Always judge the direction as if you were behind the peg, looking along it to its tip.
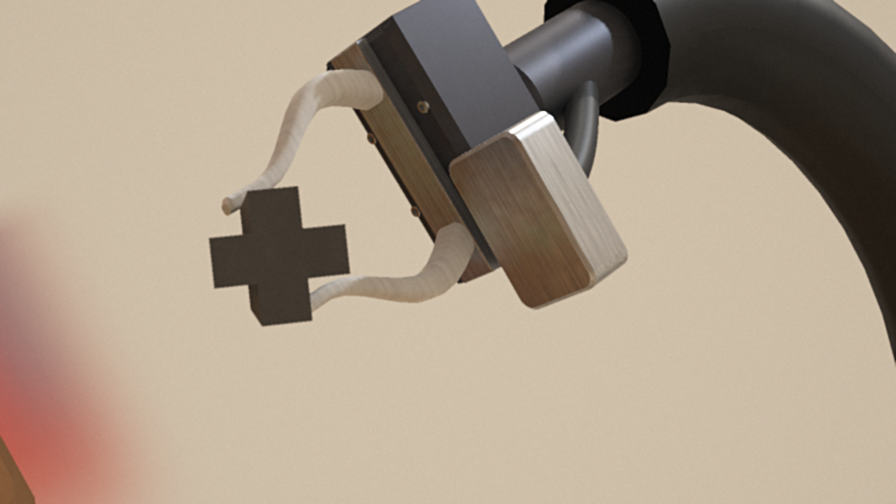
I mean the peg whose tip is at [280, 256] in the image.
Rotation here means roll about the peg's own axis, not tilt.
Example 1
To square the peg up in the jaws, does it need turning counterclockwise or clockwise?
clockwise
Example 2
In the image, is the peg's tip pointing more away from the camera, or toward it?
toward
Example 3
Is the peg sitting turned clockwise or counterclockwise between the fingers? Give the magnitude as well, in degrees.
25° counterclockwise
